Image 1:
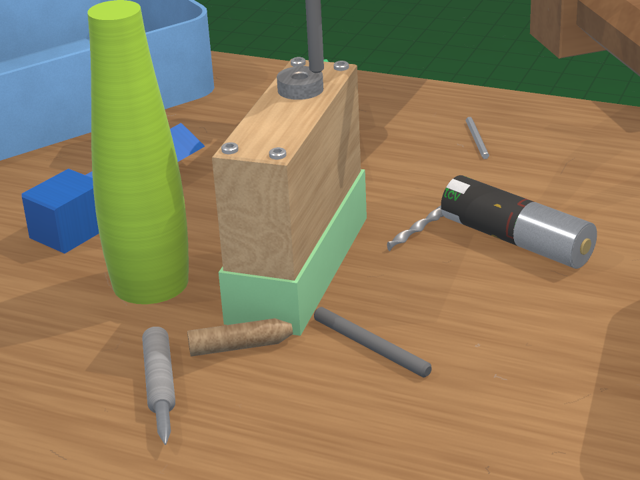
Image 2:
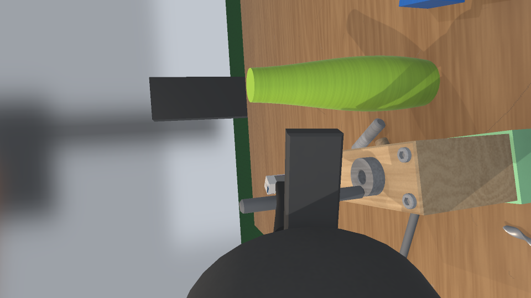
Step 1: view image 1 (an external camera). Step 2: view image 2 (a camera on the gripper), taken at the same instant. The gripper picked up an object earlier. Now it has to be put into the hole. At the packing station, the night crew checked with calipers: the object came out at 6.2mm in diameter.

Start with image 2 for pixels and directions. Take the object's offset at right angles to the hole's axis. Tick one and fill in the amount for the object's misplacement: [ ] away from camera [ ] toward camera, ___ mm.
Toward camera, 1.4 mm
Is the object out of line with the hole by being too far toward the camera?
Yes
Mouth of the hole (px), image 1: (299, 75)
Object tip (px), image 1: (316, 70)
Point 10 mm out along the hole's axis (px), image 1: (298, 53)
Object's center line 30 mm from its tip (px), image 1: (313, 3)
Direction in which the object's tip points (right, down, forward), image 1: [0.05, 0.85, 0.52]
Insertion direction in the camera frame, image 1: [0.05, 0.85, 0.52]
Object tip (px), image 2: (362, 191)
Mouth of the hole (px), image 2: (361, 177)
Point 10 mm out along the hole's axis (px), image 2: (343, 179)
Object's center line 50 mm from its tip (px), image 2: (263, 203)
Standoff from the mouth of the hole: 1.8 mm
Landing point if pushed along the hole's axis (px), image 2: (365, 191)
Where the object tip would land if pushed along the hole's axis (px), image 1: (316, 74)
